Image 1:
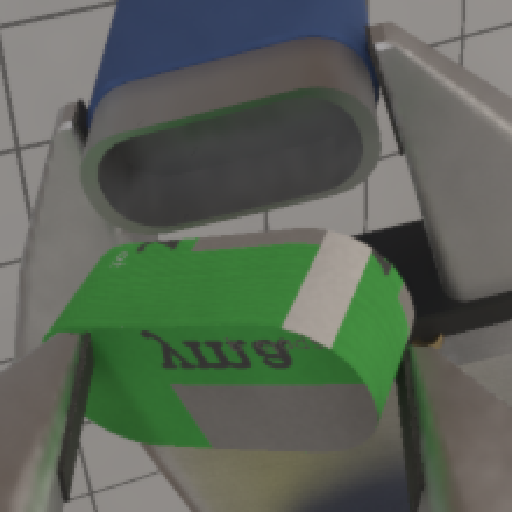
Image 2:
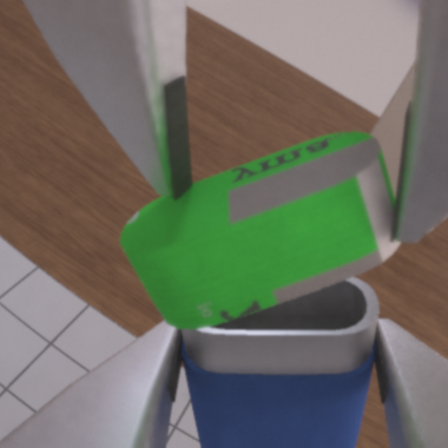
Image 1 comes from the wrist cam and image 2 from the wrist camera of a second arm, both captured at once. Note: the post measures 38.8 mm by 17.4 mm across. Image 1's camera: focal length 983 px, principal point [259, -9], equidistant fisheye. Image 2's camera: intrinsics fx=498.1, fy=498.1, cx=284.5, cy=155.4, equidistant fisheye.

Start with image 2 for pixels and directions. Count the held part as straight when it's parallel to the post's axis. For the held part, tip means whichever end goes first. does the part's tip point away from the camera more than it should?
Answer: no
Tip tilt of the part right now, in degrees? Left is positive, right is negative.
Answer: -19.7°
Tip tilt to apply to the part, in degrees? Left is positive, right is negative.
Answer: +19.7°
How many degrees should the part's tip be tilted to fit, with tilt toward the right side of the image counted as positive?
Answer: -19.7°
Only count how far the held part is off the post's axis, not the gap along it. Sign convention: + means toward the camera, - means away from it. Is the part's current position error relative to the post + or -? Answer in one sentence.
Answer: The error is +.
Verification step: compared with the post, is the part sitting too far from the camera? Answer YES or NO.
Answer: NO
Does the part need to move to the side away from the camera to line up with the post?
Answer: Yes
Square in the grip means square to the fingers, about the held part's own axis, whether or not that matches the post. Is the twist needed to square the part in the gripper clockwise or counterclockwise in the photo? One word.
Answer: clockwise
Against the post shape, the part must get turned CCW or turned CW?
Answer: CW
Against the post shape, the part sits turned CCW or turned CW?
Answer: CCW
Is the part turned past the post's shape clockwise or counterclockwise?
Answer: counterclockwise
